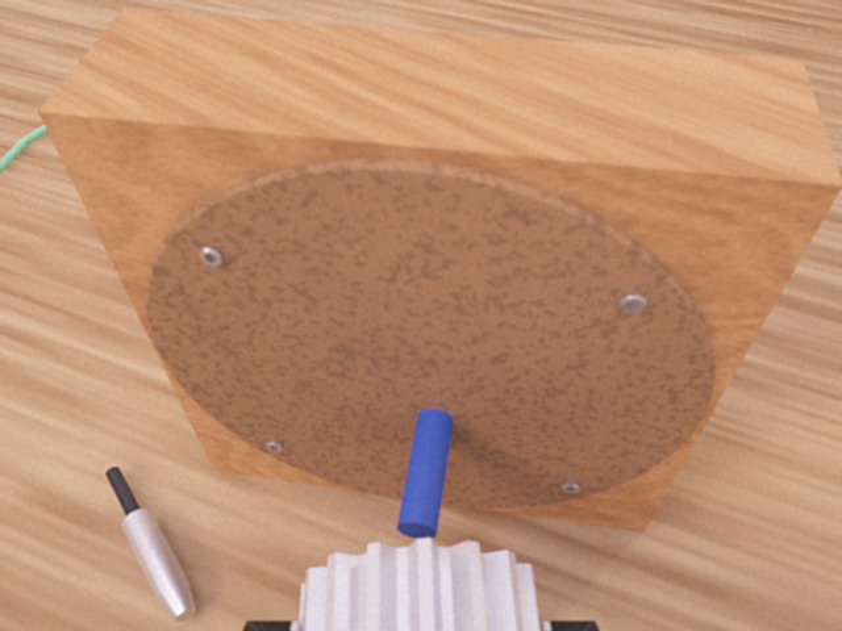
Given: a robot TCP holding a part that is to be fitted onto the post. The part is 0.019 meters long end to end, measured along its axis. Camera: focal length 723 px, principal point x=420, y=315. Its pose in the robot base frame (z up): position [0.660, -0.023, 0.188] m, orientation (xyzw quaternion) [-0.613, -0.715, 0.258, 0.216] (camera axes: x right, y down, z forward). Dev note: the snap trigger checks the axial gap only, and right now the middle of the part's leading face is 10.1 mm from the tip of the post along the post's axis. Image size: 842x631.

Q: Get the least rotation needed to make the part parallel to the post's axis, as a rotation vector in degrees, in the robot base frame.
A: [0, 0, -11]
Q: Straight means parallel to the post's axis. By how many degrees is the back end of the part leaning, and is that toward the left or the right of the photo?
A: 10.7°, toward the right.
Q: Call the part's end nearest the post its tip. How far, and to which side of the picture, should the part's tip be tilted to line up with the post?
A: 10.7° to the right
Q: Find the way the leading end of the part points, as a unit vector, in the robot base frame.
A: [-0.98, -0.19, 0.00]
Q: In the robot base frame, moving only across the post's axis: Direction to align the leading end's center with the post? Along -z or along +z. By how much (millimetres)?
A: 0.7 mm +z
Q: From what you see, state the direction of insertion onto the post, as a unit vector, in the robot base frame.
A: [-1.00, 0.00, 0.00]
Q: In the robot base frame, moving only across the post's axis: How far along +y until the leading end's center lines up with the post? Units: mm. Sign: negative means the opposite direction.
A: -2.0
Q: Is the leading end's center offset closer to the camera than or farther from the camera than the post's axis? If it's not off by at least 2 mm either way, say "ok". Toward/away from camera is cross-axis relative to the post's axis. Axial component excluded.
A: ok
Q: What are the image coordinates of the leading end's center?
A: x=418, y=583
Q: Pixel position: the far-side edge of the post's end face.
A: x=415, y=538
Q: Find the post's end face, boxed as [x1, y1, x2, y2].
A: [396, 522, 436, 539]
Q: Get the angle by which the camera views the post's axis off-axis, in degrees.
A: 67.7
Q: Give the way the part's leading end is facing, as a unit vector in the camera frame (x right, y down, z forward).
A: [-0.03, -0.78, 0.63]
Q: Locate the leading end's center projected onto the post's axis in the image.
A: x=408, y=580
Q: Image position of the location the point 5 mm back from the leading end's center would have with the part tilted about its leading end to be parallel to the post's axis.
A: x=414, y=610
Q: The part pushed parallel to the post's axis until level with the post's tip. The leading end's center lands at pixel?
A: x=426, y=533
